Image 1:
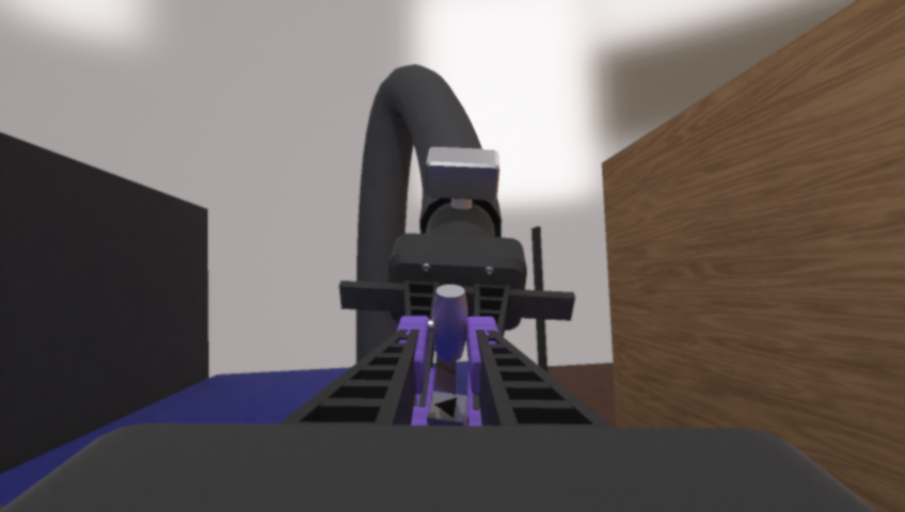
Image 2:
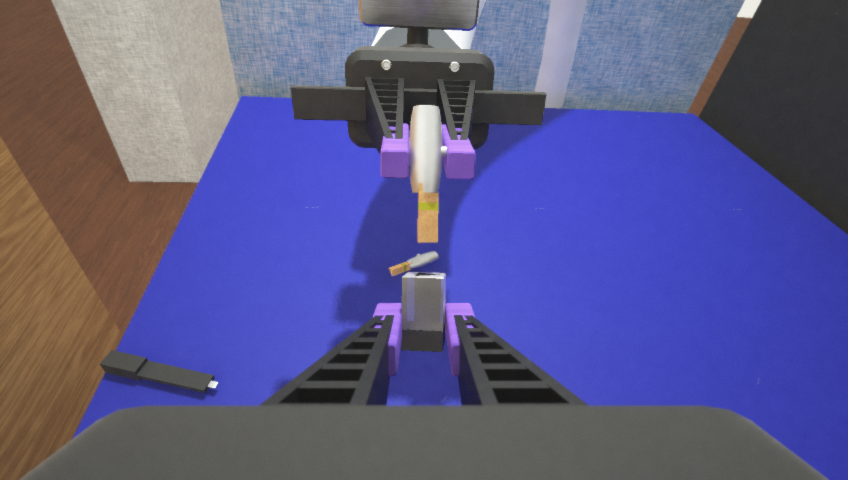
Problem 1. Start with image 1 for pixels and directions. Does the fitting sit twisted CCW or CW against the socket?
It sits twisted 9° CCW.

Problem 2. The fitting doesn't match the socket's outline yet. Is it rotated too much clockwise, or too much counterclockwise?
It's rotated too much counterclockwise.
